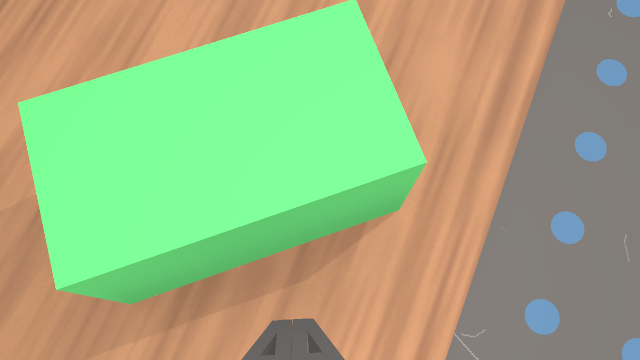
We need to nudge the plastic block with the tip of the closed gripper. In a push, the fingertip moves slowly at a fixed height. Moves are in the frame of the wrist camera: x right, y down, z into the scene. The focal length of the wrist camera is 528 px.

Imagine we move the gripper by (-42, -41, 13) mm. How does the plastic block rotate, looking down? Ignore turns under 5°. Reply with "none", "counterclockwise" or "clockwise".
clockwise
